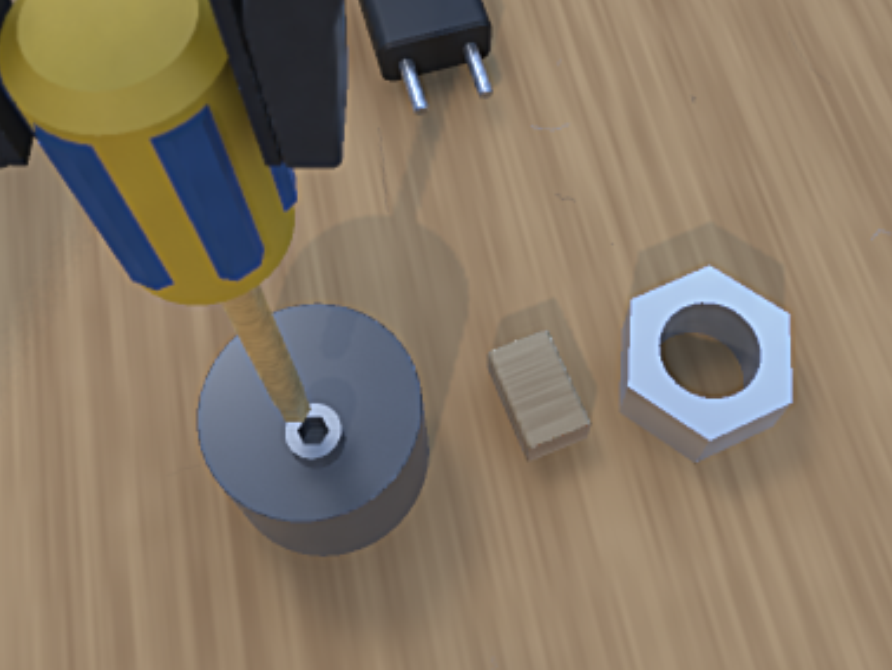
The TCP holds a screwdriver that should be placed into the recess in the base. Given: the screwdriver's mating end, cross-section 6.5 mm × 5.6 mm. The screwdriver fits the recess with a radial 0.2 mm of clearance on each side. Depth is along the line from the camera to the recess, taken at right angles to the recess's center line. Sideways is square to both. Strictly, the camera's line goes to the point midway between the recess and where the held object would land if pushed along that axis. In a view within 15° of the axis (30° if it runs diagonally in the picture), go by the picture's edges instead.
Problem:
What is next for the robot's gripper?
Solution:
Shift the screwdriver 1 mm to the right and 2 mm toward the viewer. Then slide it straight in.

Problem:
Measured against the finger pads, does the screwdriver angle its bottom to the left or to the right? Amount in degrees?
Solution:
0°

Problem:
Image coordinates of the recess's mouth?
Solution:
[313, 430]

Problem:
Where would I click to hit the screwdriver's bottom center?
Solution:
[295, 409]

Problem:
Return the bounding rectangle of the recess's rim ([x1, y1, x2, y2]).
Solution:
[297, 416, 328, 444]

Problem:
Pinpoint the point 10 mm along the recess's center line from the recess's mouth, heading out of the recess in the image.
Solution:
[306, 416]

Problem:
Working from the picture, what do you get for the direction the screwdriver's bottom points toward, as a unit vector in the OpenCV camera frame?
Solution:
[0.00, 0.47, 0.88]

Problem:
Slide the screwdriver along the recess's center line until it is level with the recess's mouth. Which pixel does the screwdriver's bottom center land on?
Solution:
[302, 423]

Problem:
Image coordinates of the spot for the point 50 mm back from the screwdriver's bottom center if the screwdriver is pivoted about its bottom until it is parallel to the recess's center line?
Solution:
[251, 316]

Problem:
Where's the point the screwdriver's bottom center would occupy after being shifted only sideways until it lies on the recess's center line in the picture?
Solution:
[306, 416]
